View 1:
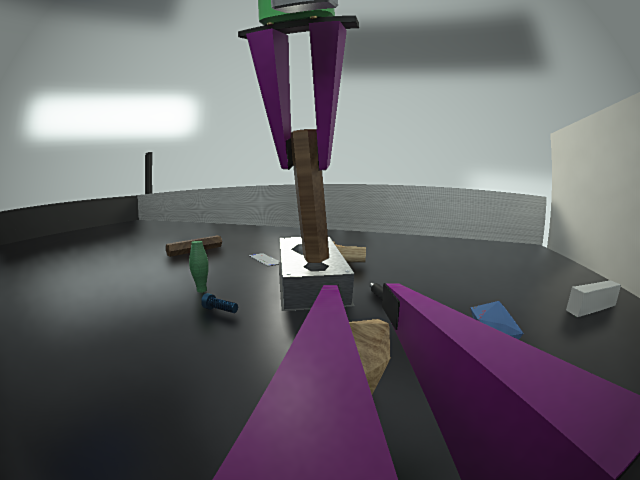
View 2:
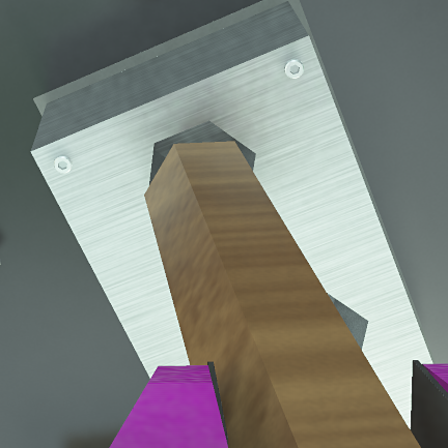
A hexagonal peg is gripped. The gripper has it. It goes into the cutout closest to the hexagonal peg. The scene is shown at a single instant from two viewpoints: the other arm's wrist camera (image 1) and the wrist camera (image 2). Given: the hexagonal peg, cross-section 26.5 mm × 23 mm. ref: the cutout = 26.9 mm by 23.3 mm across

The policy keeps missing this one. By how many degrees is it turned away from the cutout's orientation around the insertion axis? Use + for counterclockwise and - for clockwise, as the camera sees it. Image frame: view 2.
-23°
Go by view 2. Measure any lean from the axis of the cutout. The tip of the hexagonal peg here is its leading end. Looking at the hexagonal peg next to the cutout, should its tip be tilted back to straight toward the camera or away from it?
Its tip should be tilted back toward the camera.
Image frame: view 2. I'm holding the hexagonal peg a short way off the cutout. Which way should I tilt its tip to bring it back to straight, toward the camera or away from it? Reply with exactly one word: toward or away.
toward
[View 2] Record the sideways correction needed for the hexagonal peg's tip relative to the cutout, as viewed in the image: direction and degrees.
Right, 6°
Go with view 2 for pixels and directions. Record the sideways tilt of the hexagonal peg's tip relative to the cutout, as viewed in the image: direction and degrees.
Left, 6°
